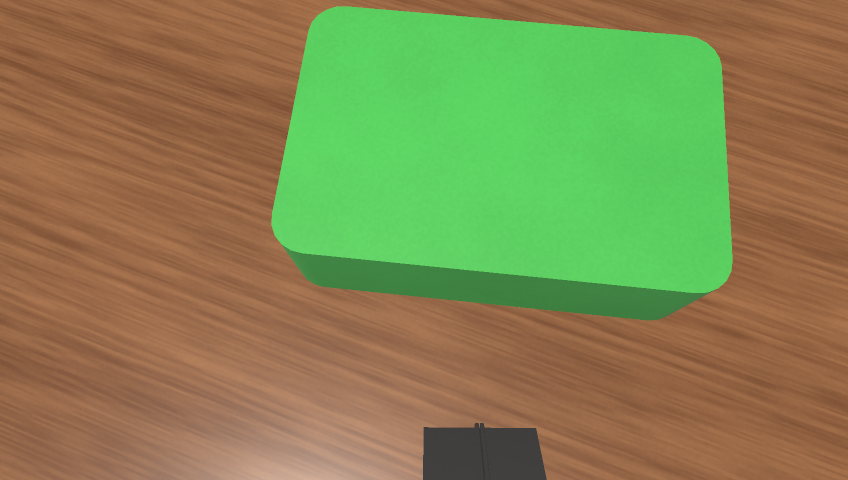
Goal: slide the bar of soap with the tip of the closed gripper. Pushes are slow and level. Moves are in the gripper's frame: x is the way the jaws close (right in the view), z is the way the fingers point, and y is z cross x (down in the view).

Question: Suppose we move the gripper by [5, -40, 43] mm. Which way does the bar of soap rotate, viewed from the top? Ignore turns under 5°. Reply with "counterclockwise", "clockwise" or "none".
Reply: none
